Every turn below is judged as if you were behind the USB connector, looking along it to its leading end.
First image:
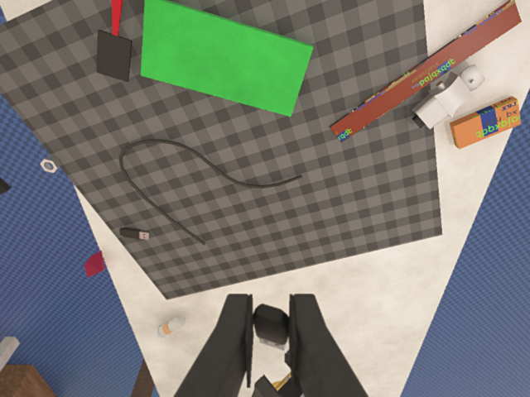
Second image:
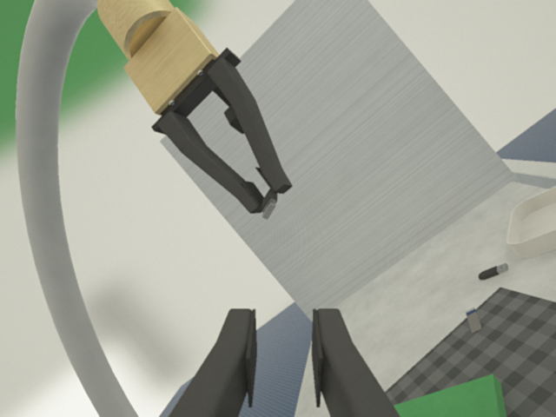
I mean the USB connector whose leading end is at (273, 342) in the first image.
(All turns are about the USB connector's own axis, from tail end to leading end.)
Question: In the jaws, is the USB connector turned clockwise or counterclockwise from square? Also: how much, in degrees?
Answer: Clockwise, 18 degrees
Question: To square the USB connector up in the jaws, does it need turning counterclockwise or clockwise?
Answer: Counterclockwise
